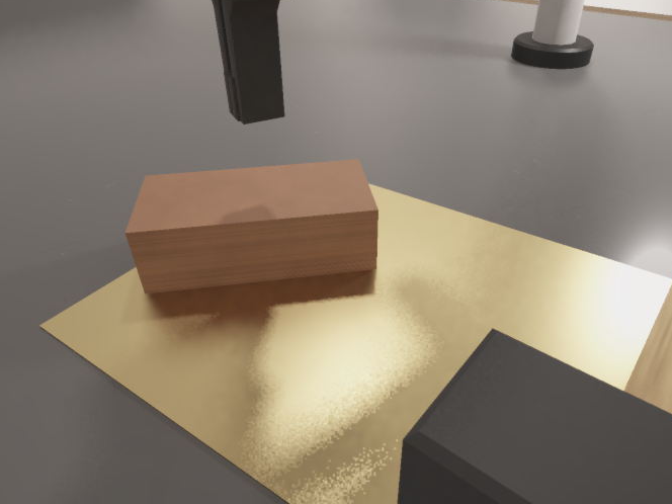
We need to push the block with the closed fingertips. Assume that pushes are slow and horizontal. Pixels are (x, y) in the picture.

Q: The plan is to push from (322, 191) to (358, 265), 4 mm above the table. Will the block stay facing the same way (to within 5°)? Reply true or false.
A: false
